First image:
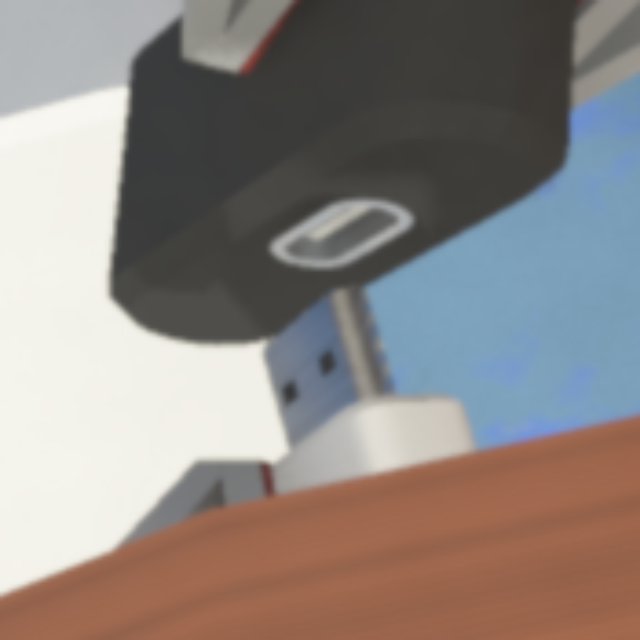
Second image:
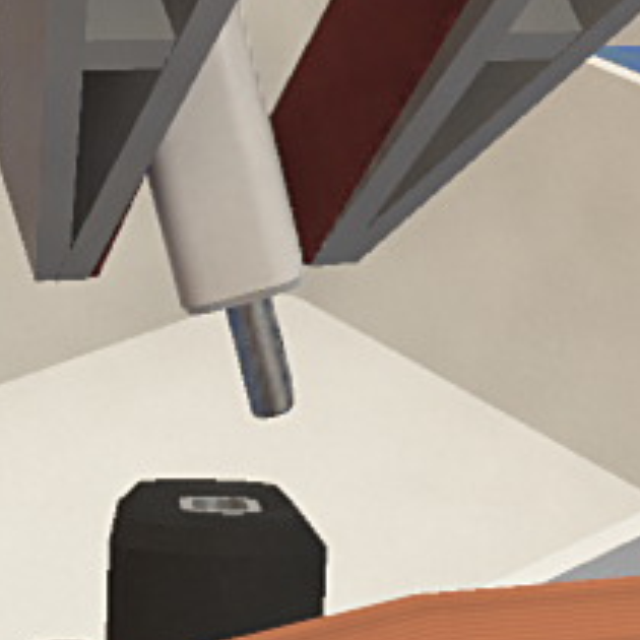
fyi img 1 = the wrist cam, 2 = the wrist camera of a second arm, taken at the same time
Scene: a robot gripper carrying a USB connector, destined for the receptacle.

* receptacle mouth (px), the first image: (340, 233)
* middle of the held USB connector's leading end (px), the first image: (311, 318)
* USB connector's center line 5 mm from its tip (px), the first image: (337, 407)
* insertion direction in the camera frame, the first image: [0.10, -0.96, 0.28]
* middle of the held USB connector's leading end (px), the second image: (273, 401)
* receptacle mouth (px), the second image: (219, 505)
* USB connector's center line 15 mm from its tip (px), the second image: (209, 146)
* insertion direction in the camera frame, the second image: [-0.02, 0.98, 0.17]
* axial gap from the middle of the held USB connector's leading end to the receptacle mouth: 6 mm
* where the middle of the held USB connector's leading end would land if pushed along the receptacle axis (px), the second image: (268, 510)
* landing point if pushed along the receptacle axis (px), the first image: (320, 205)
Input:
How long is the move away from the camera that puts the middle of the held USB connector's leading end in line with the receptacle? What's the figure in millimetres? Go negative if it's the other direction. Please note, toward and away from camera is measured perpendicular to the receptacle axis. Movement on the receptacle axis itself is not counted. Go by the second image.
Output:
3
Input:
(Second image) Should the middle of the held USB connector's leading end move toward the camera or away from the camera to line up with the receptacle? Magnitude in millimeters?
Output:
away, 3 mm
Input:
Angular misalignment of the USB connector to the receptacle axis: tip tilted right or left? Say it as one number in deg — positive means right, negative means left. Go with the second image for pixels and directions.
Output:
16.2
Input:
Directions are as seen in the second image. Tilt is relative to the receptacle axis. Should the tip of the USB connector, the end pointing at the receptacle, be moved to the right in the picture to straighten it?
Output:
No
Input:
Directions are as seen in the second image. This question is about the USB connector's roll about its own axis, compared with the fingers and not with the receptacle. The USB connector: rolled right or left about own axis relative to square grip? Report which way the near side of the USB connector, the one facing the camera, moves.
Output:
left
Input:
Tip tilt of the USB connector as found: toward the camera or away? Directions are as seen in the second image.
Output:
As found, the tip is tilted 11.0° away from the camera.
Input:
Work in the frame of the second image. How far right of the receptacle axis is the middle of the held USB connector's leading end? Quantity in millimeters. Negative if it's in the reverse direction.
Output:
3
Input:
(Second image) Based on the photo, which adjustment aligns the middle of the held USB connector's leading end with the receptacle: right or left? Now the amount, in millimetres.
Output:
left, 3 mm
